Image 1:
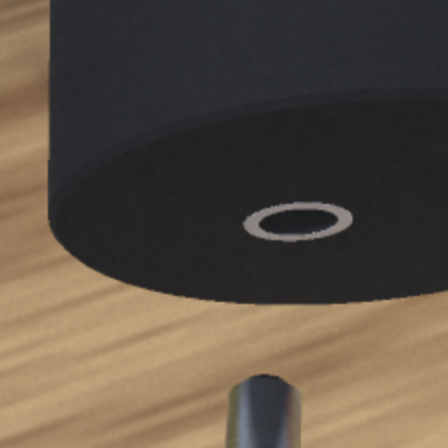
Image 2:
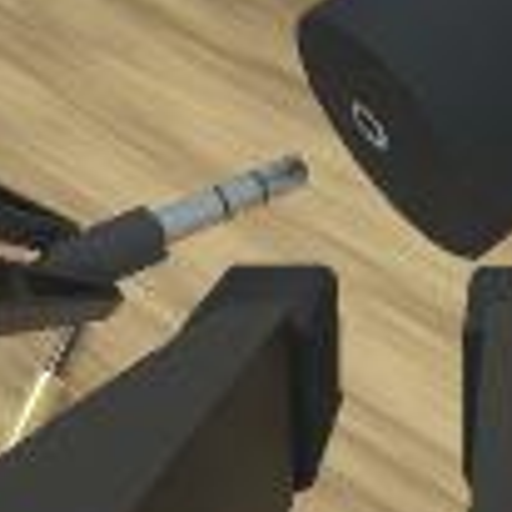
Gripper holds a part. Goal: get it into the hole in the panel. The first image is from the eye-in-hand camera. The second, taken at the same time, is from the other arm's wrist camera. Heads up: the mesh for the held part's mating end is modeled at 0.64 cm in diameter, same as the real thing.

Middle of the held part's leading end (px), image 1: (265, 387)
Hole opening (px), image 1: (298, 221)
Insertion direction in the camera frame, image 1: [-0.07, -0.88, 0.47]
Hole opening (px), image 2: (368, 125)
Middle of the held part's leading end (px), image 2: (301, 168)
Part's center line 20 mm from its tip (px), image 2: (204, 210)
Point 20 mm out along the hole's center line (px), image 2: (279, 192)
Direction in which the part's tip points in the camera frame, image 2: [0.77, -0.36, 0.53]
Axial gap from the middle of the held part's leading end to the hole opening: 13 mm
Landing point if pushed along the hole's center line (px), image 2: (359, 125)
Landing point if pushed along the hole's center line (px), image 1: (258, 240)
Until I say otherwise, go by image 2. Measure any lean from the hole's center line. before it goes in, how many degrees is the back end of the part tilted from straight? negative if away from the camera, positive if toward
+12°
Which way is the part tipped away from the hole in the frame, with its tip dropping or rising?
dropping
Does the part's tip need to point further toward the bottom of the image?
No
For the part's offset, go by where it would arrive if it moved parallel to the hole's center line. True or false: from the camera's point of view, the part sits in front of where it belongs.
False
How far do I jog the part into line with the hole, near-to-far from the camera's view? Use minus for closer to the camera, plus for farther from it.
-6 mm
